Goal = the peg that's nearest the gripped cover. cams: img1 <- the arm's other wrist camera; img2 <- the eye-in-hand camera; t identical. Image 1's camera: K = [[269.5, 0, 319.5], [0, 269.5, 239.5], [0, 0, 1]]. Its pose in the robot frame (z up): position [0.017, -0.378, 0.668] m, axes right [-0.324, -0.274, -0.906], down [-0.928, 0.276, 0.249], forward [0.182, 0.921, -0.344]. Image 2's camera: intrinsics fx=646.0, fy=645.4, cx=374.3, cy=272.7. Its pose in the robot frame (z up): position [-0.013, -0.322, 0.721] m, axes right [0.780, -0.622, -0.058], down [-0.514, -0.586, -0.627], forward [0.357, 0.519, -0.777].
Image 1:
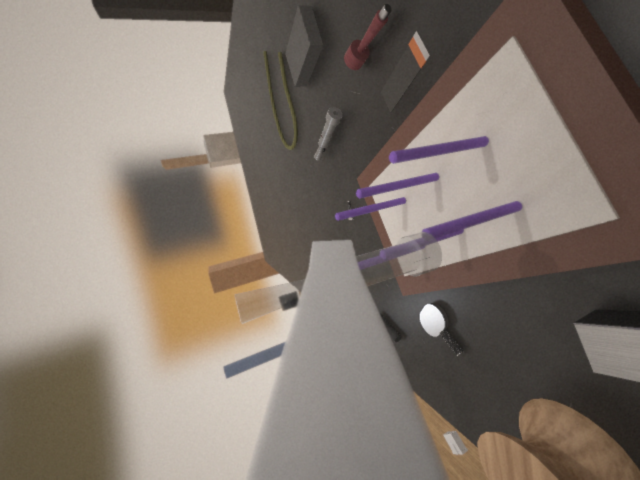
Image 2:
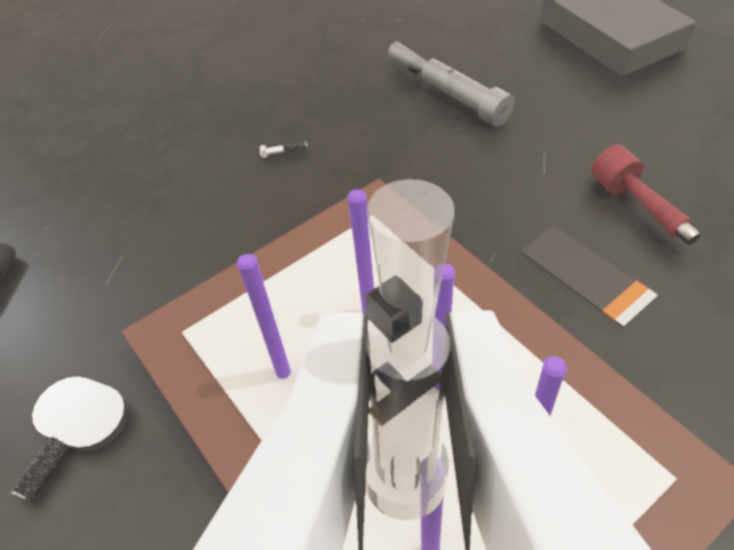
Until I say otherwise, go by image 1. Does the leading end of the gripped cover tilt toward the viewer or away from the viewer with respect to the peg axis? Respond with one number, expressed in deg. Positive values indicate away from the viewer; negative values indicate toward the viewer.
1
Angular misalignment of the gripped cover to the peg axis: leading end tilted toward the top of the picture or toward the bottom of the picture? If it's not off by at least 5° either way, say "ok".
ok
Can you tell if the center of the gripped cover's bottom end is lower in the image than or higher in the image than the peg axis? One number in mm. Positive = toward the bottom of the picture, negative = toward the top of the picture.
6.9
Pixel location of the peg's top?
(424, 235)
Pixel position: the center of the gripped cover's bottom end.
(426, 251)
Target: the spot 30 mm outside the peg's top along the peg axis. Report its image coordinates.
(367, 253)
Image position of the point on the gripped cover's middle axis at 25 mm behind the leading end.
(379, 265)
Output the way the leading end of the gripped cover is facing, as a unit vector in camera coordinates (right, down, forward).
[0.91, -0.22, 0.35]
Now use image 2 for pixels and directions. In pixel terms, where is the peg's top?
(432, 466)
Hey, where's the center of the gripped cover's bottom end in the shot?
(405, 479)
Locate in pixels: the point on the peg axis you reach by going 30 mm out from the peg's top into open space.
(434, 401)
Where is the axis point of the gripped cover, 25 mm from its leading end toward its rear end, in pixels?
(406, 427)
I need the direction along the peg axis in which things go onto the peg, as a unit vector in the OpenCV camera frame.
[0.06, 0.63, 0.78]
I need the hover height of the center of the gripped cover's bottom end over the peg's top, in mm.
1.3
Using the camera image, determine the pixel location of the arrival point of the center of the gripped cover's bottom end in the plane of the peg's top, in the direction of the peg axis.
(405, 481)
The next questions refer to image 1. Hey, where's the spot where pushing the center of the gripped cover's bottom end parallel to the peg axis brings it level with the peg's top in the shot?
(428, 250)
